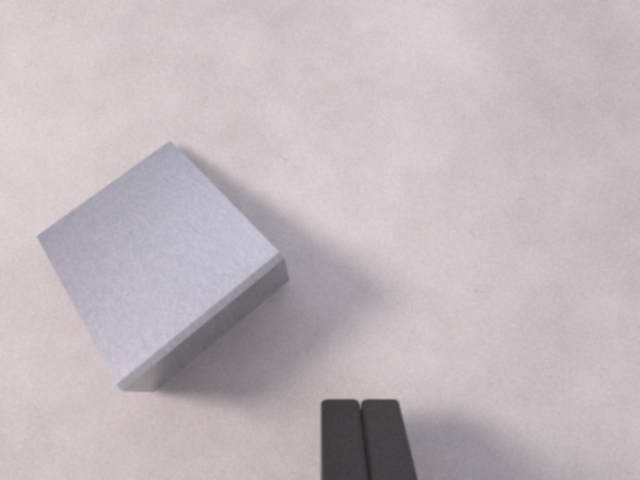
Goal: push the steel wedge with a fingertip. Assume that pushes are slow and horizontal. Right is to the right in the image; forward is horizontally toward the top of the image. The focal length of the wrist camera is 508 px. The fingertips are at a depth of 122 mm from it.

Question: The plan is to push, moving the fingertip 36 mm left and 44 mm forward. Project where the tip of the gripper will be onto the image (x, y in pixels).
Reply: (218, 254)

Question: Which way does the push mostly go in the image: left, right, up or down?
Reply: up

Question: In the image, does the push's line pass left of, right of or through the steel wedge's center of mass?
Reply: Right of it

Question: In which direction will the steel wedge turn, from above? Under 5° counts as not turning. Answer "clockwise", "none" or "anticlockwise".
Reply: anticlockwise

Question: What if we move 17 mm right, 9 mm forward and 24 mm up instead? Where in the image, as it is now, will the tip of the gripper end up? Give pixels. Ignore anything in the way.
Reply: (450, 393)

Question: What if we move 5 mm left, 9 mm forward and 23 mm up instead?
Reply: (342, 390)
